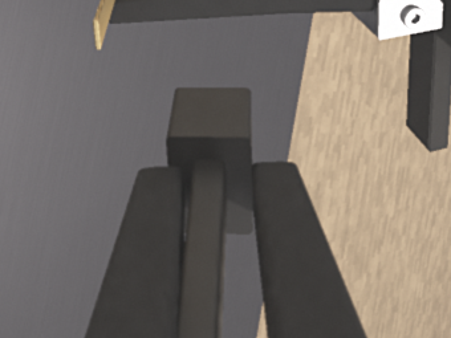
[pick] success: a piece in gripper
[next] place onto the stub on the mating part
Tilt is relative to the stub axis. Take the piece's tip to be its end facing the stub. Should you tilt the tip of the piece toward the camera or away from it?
away

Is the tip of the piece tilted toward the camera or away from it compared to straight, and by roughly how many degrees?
Toward the camera, 4.4°

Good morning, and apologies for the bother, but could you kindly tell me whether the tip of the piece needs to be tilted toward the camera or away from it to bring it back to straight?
Away

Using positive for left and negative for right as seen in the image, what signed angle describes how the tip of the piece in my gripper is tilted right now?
-4.2°

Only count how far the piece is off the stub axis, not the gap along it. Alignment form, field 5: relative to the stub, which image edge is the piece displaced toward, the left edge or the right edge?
Right edge

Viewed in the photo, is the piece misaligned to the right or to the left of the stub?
Right
